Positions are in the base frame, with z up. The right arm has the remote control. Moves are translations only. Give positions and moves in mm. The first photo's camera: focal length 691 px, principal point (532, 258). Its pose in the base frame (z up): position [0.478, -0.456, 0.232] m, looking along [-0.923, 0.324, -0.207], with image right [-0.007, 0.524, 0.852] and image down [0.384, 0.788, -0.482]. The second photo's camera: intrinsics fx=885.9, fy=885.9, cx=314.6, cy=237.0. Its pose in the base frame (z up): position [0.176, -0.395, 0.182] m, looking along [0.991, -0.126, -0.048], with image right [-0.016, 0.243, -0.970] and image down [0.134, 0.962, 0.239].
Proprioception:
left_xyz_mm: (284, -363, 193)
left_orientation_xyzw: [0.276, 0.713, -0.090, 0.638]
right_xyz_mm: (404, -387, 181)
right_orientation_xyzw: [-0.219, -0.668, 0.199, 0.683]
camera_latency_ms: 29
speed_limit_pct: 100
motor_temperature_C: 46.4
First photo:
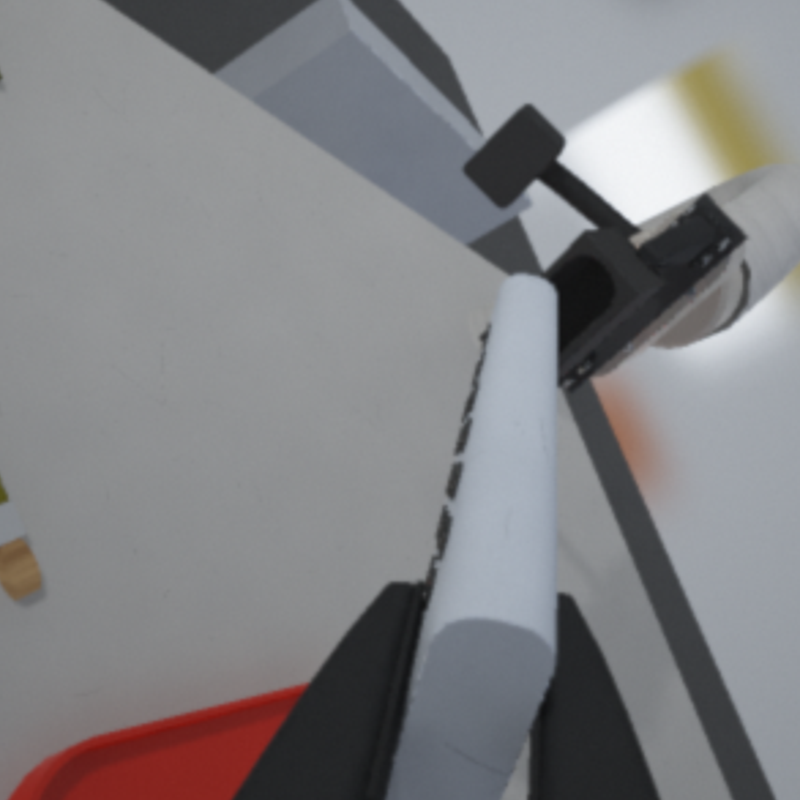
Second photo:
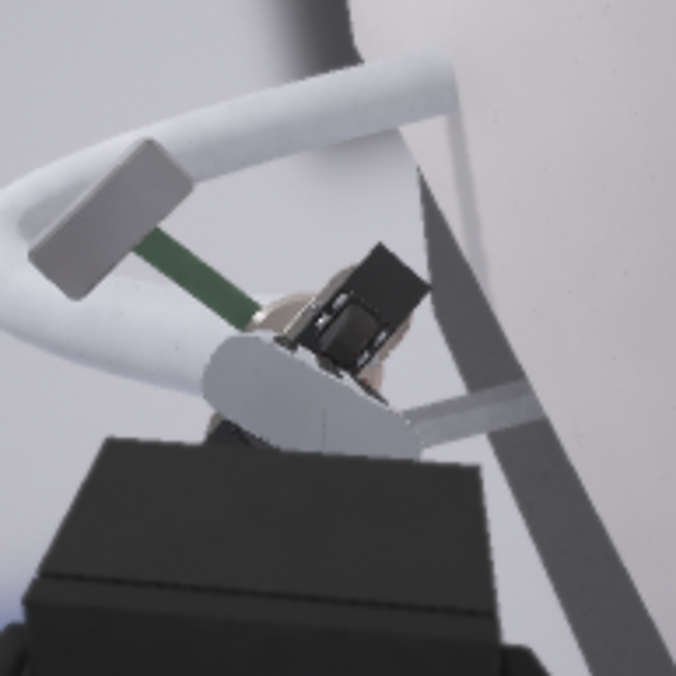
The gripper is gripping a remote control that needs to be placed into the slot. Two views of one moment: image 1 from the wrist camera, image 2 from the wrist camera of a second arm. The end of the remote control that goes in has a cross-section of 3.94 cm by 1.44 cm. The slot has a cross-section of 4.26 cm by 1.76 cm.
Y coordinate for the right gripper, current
-387
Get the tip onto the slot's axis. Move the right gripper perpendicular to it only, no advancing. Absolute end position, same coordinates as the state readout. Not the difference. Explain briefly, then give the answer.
Now at (404, -387, 181)
Move by (-2, -3, -1)
x: 404 - 2 = 402
y: -387 - 3 = -390
z: 181 - 1 = 180
Final answer: (402, -390, 180)
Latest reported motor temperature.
46.4 C
